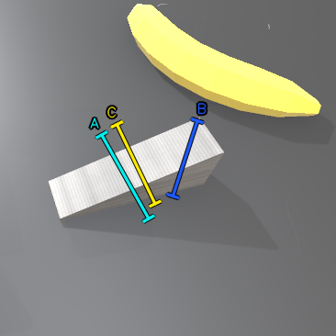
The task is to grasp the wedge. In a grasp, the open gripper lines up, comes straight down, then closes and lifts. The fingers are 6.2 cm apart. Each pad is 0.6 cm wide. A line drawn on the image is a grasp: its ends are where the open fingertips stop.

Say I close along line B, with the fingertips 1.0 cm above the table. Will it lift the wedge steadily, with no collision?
No
